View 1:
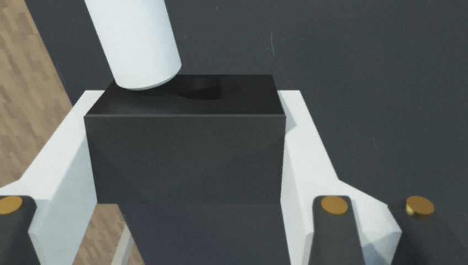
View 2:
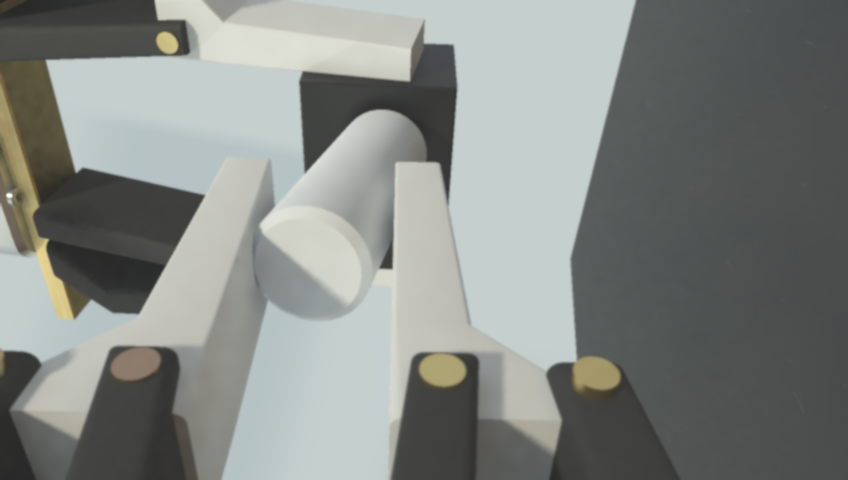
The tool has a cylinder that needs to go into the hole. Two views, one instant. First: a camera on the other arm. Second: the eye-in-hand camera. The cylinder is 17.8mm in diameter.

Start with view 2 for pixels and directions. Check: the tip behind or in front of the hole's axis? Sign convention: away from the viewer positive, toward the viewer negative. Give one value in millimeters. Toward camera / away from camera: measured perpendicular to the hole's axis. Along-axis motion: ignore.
-15.0
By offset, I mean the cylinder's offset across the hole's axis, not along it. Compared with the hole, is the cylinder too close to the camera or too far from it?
Too close
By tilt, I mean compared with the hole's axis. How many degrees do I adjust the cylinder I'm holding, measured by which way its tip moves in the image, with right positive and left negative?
-9°
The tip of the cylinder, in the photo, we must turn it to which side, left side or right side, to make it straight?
left
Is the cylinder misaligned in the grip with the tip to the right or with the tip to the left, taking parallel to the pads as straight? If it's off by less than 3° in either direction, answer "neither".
Right
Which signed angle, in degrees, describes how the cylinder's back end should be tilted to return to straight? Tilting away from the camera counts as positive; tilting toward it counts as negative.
+10°
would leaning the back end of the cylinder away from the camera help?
yes
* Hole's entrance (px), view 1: (207, 88)
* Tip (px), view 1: (150, 76)
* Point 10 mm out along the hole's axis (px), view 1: (206, 52)
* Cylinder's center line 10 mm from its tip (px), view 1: (138, 40)
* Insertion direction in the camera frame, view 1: [0.00, 0.91, 0.42]
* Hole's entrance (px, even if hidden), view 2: (389, 202)
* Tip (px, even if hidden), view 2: (385, 150)
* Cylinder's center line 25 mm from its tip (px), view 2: (358, 191)
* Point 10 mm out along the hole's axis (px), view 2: (387, 227)
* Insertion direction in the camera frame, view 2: [0.02, -0.57, 0.82]
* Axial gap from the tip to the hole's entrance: 3.8 mm
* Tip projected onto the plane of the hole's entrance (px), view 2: (385, 142)
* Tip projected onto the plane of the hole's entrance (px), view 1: (151, 89)
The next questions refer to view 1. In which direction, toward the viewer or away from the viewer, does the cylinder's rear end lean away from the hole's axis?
Toward
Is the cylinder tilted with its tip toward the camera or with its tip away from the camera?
It's tilted 7° with its tip away from the camera.
